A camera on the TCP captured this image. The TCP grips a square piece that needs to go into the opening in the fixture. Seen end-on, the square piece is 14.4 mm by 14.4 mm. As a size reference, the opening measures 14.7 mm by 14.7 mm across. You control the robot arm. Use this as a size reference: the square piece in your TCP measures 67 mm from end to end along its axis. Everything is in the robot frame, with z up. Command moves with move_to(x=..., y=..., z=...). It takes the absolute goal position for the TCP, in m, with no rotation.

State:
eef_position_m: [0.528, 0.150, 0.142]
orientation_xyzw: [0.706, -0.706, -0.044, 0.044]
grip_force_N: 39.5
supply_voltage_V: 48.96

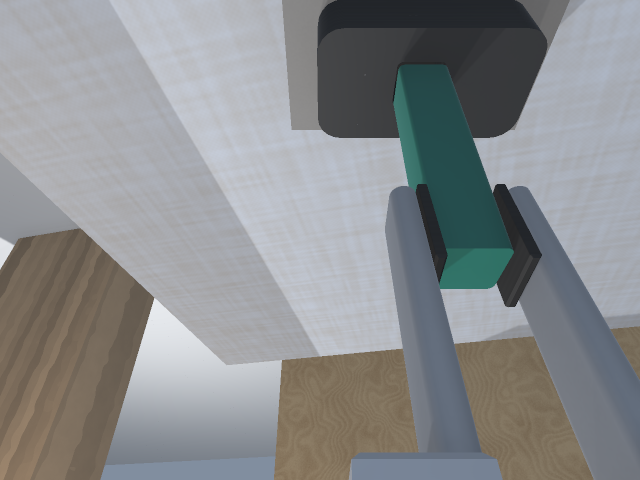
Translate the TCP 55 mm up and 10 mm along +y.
move_to(x=0.528, y=0.160, z=0.197)

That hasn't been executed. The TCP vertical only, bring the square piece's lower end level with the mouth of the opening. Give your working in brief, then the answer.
Now at [0.528, 0.150, 0.142]
Move by [0.000, 0.000, -0.001]
x: 0.528 + 0.000 = 0.528
y: 0.150 + 0.000 = 0.150
z: 0.142 - 0.001 = 0.141
Answer: move_to(x=0.528, y=0.150, z=0.141)
